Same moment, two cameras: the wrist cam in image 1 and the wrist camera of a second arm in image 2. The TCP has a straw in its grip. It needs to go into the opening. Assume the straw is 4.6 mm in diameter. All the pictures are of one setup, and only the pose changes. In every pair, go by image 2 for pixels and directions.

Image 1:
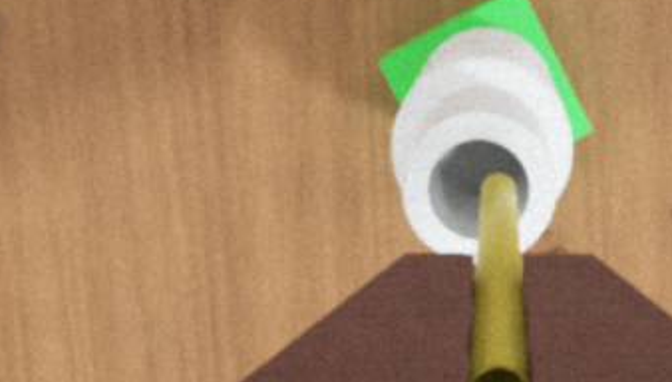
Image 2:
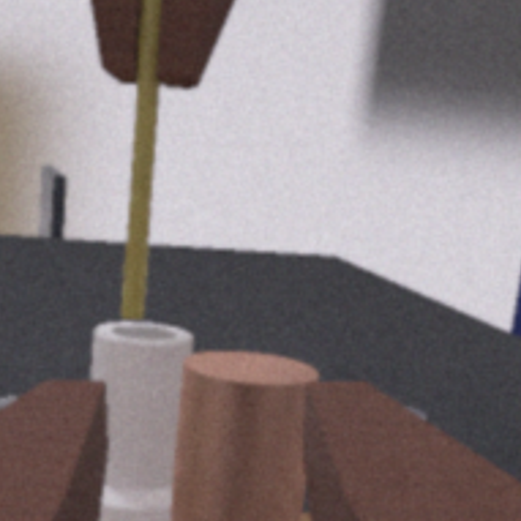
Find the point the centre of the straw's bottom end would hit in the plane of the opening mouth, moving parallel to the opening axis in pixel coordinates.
(131, 331)

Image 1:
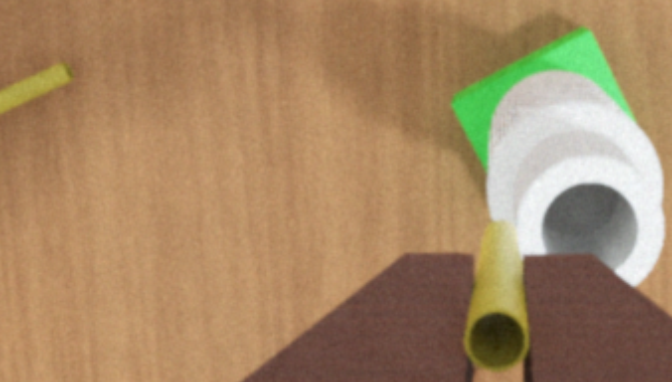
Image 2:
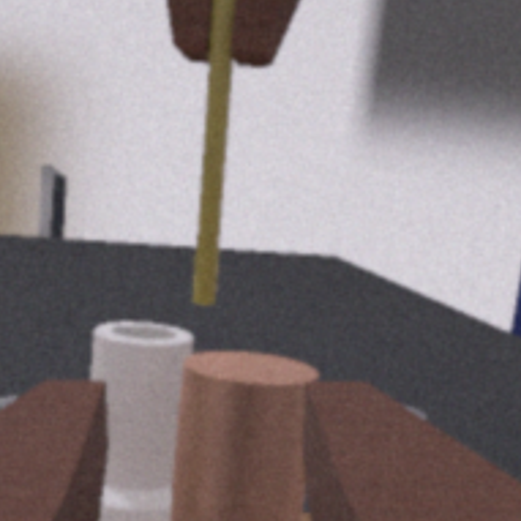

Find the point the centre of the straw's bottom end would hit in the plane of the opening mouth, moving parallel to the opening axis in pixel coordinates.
(200, 340)

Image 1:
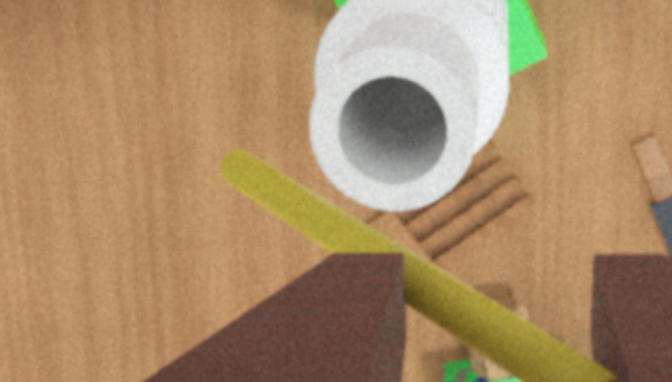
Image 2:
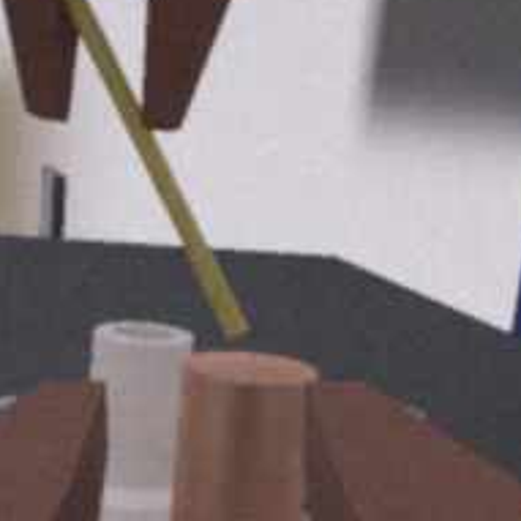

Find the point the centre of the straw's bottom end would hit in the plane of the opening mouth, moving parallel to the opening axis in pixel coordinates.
(238, 340)

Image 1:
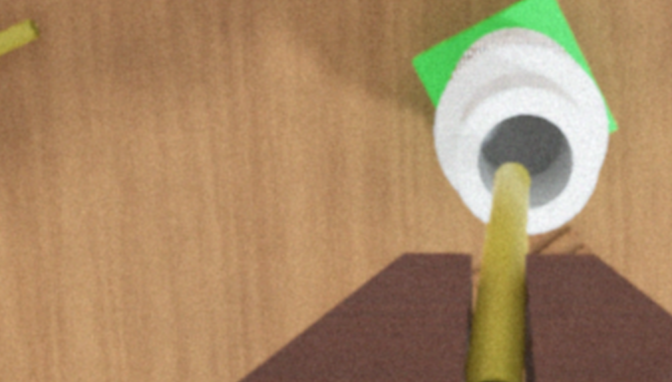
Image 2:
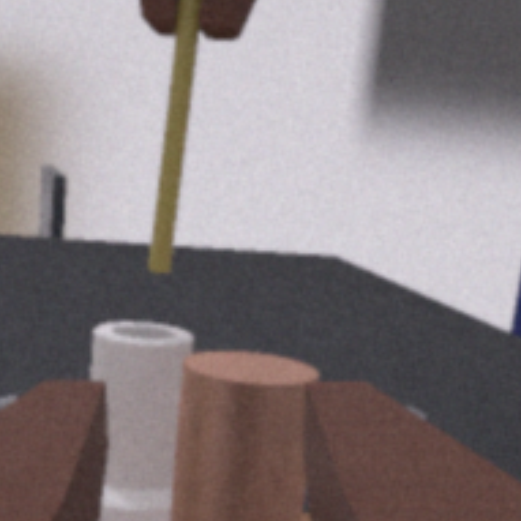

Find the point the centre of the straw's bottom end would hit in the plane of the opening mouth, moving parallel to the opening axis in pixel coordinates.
(154, 333)
